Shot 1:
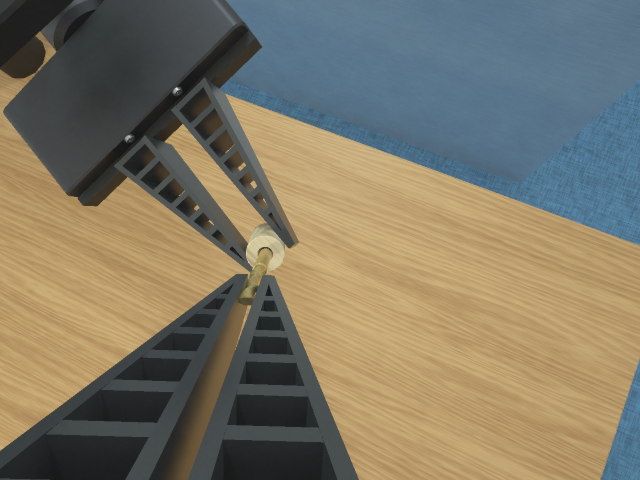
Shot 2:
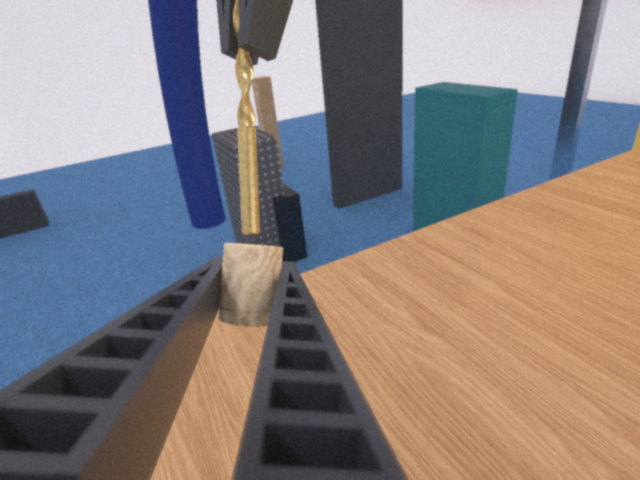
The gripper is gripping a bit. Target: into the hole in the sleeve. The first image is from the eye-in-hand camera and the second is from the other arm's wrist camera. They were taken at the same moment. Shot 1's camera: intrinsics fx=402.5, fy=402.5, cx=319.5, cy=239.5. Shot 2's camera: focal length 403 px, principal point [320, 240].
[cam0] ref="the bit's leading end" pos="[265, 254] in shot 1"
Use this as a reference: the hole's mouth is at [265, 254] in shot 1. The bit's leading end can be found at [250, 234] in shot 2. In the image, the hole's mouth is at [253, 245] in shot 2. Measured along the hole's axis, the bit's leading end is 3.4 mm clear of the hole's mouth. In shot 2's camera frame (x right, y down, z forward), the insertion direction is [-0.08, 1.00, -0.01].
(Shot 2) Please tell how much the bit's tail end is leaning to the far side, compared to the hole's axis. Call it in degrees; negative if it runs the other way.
-6
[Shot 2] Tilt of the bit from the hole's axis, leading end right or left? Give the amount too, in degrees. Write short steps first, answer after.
Leading end at [250, 234]
50 mm back along its center line: [244, 68]
If it were straight, that would be at [263, 76]
The difference has a component of 19.2 px left
At about 3.32 px/mm, that's 19.2 / 3.32 = 5.8 mm
Its tail end leans asin(5.8 / 50) = 7° that way, so its leading end points right
Answer: 7° right
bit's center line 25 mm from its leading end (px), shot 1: [261, 265]
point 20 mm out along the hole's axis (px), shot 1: [262, 270]
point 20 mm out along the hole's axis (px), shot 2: [258, 182]
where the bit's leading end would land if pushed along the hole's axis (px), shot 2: [250, 244]
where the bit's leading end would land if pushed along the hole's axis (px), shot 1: [266, 251]
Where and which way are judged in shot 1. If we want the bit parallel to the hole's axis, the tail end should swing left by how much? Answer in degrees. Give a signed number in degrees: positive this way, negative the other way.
-2
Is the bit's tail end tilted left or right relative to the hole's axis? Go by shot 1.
left
